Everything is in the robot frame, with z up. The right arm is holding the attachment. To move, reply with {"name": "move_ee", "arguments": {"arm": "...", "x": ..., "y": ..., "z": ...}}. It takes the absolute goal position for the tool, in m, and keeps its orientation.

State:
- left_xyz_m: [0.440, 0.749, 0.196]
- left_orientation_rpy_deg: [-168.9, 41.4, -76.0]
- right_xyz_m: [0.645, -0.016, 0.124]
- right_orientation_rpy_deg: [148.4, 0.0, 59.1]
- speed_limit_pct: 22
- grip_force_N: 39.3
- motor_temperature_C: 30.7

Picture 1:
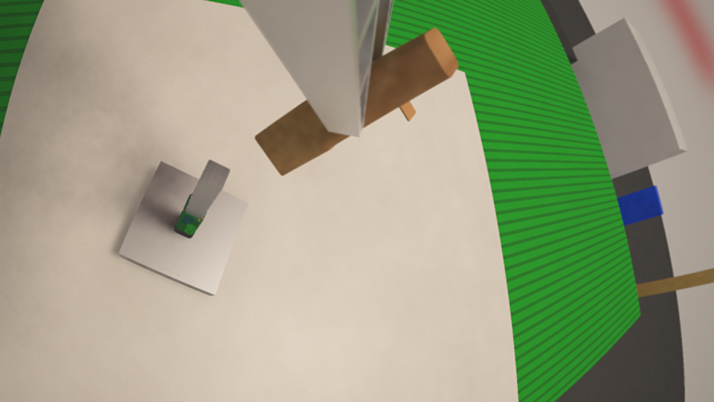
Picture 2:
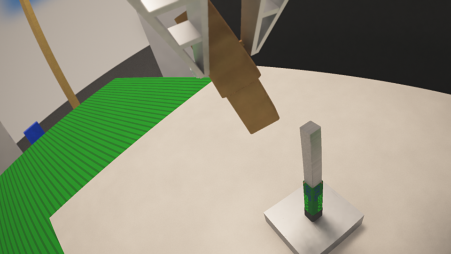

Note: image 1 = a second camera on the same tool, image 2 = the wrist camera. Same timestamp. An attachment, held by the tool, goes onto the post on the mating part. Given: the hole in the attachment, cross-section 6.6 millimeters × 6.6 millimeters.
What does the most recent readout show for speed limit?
22%
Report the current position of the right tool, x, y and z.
[0.645, -0.016, 0.124]
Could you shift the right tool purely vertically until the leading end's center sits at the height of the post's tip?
{"name": "move_ee", "arguments": {"arm": "right", "x": 0.645, "y": -0.016, "z": 0.119}}
